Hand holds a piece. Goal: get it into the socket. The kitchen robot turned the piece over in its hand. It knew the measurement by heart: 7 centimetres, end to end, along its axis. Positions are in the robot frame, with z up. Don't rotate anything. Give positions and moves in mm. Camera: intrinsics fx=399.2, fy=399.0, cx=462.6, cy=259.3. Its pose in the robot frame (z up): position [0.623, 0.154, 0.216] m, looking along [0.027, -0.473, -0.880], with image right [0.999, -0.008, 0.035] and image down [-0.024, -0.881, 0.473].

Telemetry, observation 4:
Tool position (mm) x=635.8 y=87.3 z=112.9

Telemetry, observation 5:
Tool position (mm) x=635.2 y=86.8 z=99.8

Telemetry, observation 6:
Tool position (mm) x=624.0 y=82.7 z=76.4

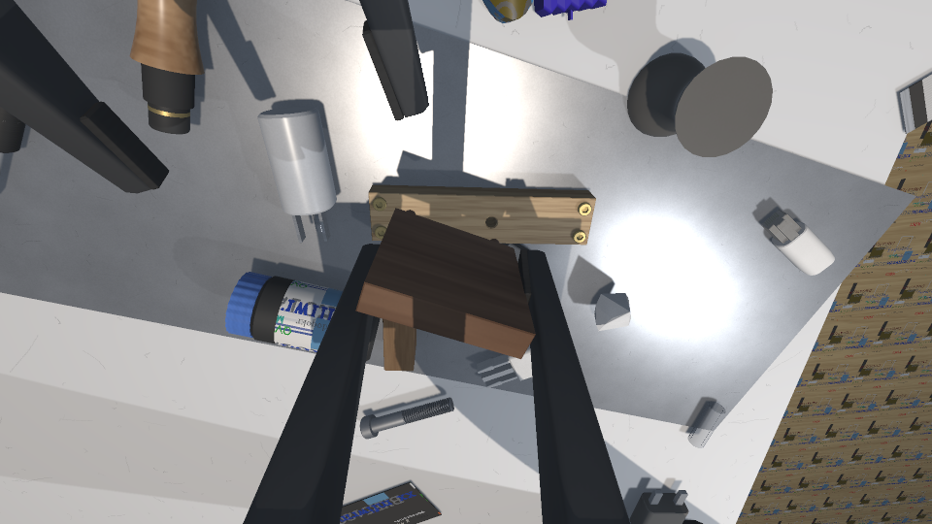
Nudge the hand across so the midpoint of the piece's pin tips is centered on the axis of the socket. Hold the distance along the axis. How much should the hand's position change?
x=0.5 y=-7.7 z=0.0

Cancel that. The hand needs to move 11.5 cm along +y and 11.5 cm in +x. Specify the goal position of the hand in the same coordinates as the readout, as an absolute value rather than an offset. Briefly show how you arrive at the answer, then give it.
Now at x=624.0 y=82.7 z=76.4
Move by x=115.0 y=115.0 z=0.0
x: 624.0 + 115.0 = 739.0
y: 82.7 + 115.0 = 197.7
z: 76.4 + 0.0 = 76.4
Final answer: x=739.0 y=197.7 z=76.4

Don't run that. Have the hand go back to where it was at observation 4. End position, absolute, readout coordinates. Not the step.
x=635.8 y=87.3 z=112.9
